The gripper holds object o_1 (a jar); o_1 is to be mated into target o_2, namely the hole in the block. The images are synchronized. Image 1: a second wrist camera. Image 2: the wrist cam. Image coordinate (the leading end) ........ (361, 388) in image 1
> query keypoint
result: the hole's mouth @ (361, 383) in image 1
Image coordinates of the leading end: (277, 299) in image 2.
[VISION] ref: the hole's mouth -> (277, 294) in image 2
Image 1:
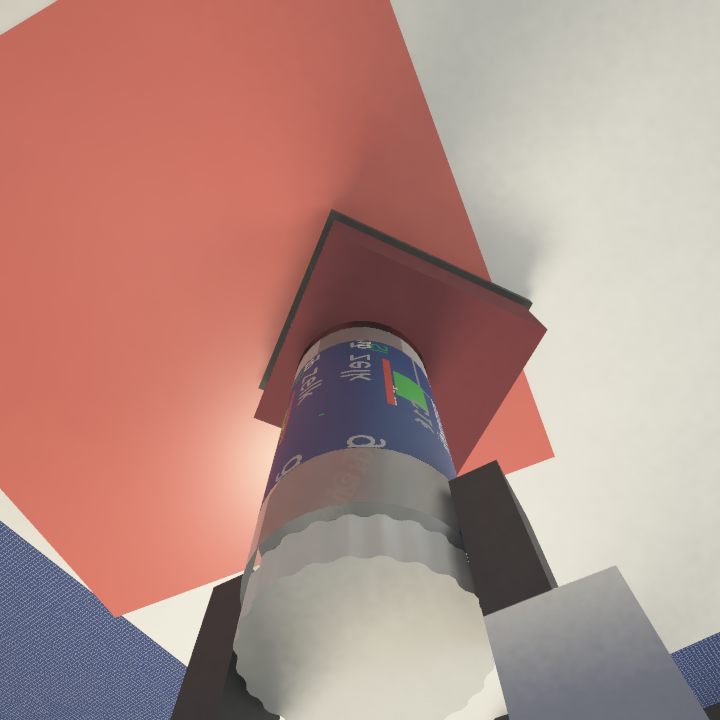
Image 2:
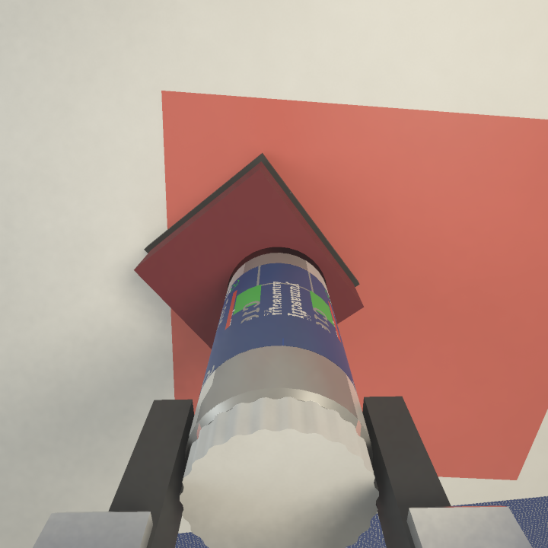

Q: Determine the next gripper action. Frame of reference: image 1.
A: It's lined up and straight, so guide it straight in.
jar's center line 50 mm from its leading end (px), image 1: (362, 450)
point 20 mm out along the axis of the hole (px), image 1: (361, 404)
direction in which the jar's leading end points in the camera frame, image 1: [-0.01, -0.40, 0.92]
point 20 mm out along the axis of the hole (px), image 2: (277, 310)
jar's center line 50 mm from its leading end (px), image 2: (277, 346)
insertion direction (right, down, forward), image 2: [-0.01, -0.40, 0.92]
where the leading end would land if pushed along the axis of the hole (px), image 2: (277, 294)
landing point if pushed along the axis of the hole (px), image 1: (361, 383)

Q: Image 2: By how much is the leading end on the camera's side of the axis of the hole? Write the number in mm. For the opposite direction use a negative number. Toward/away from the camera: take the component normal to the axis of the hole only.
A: 0

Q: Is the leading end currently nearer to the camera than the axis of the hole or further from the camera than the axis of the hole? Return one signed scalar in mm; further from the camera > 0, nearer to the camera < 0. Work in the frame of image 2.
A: 0
